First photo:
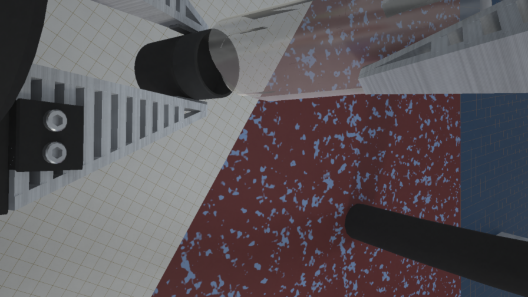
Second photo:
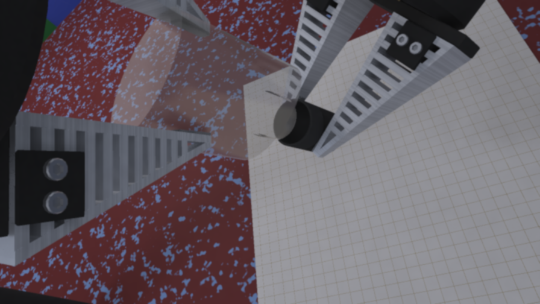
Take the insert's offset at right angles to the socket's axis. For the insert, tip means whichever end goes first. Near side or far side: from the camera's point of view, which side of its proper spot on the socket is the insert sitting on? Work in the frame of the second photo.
Far side
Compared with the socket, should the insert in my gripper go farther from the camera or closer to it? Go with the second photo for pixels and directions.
It should go closer to the camera.
